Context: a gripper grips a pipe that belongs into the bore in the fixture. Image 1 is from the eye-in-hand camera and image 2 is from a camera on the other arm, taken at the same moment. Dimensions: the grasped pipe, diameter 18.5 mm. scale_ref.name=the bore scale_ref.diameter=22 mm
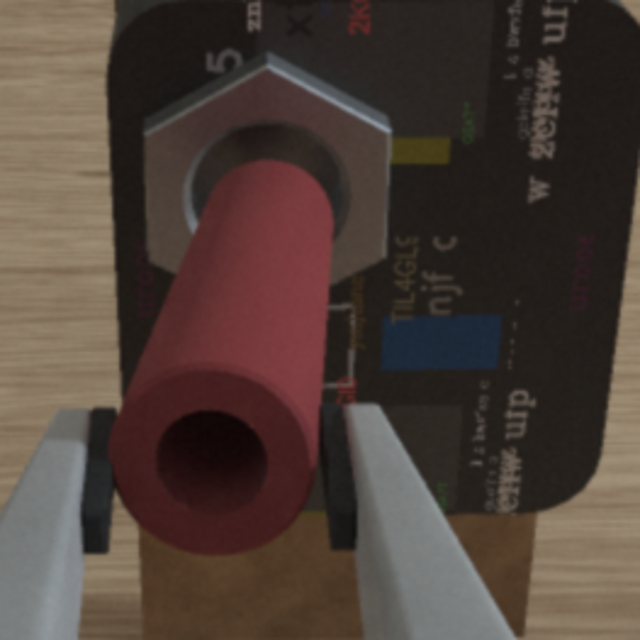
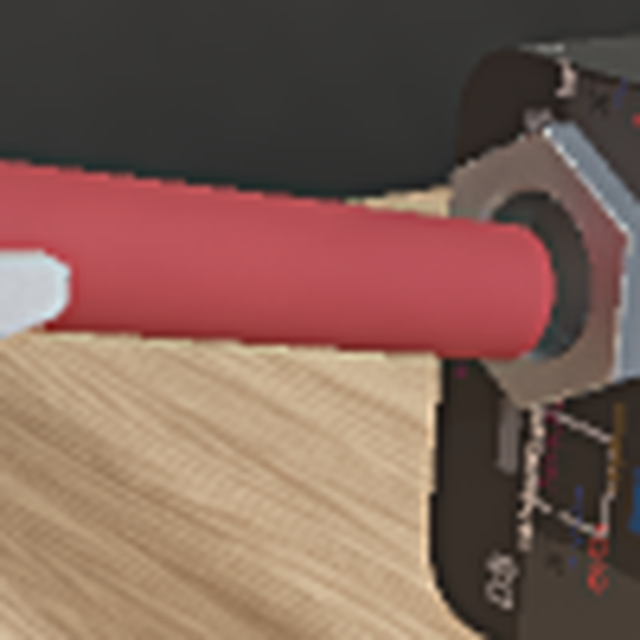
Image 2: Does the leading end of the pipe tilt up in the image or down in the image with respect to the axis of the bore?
down
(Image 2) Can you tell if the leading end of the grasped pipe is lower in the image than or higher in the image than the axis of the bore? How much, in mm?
lower, 2 mm
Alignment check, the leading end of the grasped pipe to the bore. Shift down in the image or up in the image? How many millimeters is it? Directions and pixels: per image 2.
up, 2 mm
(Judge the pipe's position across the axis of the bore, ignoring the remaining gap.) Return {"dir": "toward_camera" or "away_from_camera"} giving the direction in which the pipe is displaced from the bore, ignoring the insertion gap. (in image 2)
{"dir": "away_from_camera"}
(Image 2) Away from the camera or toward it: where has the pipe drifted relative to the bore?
Away from it
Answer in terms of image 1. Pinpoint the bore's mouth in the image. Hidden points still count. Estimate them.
(267, 198)
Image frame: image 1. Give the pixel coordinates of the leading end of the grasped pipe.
(268, 223)
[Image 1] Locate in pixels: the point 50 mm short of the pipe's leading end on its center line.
(241, 337)
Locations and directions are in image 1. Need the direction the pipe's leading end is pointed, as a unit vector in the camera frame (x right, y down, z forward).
[0.09, -0.27, 0.96]
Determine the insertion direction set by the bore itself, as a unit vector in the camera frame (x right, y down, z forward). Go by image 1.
[-0.01, -0.46, 0.89]
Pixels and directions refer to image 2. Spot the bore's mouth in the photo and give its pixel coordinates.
(529, 273)
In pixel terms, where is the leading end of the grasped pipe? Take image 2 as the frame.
(508, 293)
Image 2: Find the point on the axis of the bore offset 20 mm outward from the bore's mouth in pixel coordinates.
(416, 295)
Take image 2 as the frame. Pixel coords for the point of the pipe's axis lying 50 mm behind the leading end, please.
(186, 262)
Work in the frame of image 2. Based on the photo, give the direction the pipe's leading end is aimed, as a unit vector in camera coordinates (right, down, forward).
[0.74, 0.02, 0.67]
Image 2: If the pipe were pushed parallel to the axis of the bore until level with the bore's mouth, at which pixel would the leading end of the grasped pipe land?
(528, 289)
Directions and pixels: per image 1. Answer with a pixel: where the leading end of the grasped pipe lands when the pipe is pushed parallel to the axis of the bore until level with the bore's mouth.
(267, 212)
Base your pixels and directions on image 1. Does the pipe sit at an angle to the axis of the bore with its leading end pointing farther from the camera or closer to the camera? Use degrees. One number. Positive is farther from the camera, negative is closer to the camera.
+12
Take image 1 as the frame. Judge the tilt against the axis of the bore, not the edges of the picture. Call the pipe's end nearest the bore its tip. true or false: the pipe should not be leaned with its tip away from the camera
true
